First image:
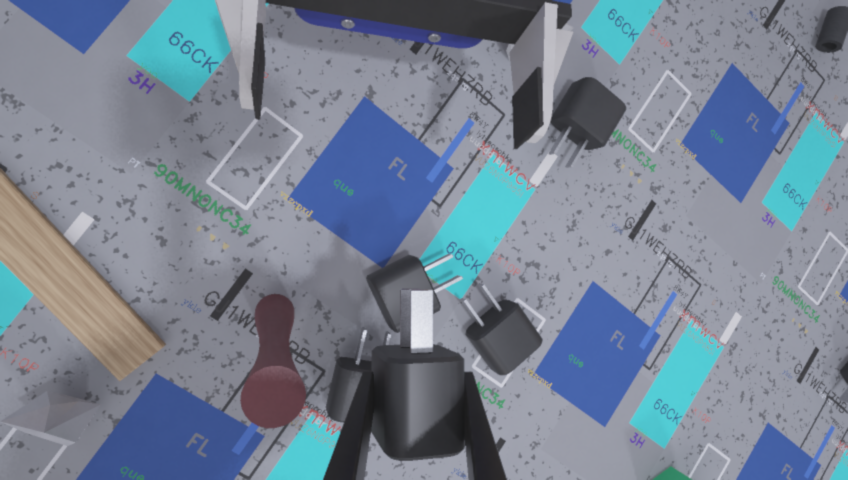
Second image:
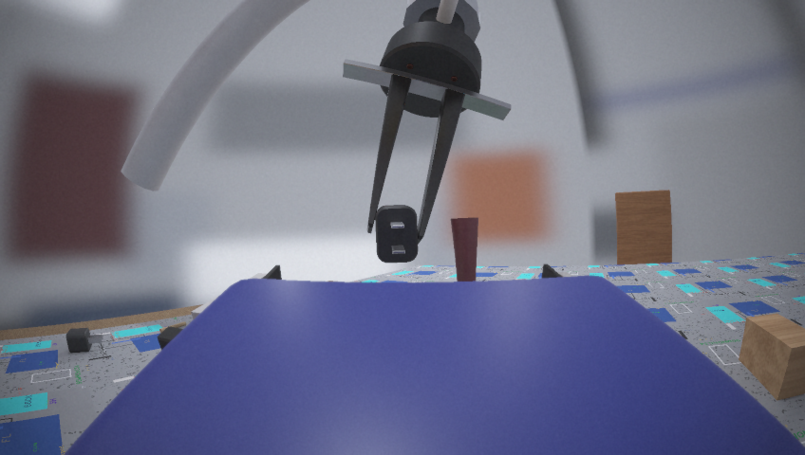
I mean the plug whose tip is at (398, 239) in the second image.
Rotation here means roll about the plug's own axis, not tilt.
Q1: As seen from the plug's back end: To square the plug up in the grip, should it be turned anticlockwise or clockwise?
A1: Anticlockwise
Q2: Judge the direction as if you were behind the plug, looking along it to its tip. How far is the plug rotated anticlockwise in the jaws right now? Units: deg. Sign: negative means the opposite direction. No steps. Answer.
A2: -16
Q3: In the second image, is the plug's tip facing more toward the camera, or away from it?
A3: Toward
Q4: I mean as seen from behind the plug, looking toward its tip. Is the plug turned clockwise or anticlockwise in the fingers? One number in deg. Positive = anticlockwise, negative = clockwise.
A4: -16
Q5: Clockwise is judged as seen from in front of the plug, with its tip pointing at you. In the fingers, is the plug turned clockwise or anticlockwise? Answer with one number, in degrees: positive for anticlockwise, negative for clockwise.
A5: 16
